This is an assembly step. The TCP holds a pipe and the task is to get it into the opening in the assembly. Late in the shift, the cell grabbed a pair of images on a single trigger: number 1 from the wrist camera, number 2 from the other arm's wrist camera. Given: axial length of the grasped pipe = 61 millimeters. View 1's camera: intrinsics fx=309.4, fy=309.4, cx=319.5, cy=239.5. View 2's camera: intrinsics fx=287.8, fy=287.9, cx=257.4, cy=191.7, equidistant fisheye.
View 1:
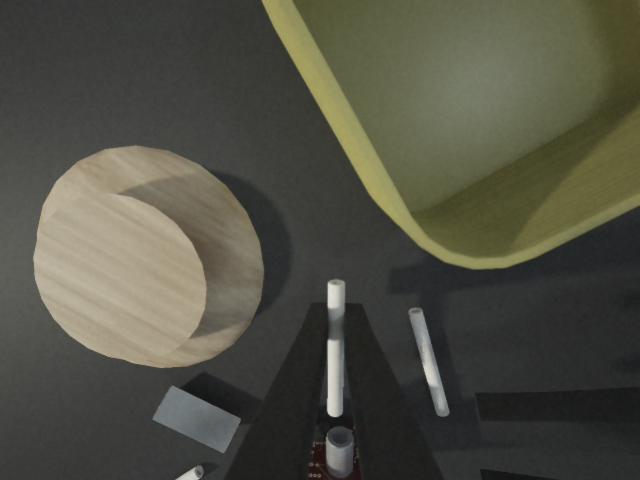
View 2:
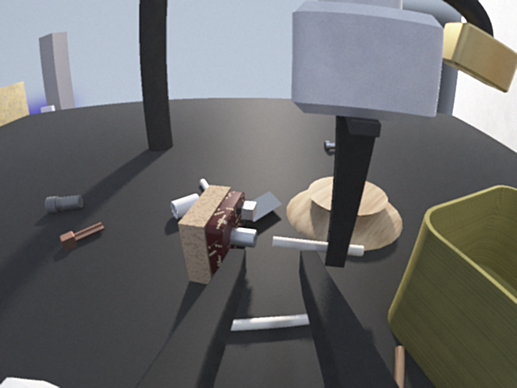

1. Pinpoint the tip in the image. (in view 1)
(335, 410)

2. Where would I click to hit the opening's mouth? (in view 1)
(340, 436)

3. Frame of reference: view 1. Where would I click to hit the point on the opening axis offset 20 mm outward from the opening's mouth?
(340, 398)

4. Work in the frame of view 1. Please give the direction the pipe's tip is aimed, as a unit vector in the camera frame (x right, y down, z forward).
[0.00, 0.97, 0.23]

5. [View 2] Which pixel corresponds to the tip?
(273, 241)

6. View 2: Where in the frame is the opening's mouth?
(255, 239)

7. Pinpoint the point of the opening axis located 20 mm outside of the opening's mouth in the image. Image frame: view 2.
(285, 242)

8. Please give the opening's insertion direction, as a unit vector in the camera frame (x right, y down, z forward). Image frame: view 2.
[-0.97, -0.10, 0.20]

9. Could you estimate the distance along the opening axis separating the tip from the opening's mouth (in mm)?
11.7 mm

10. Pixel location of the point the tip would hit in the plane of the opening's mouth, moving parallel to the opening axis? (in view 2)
(256, 239)

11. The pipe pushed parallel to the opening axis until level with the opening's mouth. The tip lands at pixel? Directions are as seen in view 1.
(335, 432)

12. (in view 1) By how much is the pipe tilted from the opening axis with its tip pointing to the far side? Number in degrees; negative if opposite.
0

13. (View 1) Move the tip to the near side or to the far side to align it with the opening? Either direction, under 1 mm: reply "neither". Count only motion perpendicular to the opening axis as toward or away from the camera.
Near side

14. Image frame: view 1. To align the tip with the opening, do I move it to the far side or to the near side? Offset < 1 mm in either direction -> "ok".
Near side

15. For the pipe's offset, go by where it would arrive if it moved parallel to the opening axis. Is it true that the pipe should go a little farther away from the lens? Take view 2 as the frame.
No

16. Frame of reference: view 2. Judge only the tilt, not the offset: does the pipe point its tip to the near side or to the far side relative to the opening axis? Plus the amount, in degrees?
0 degrees
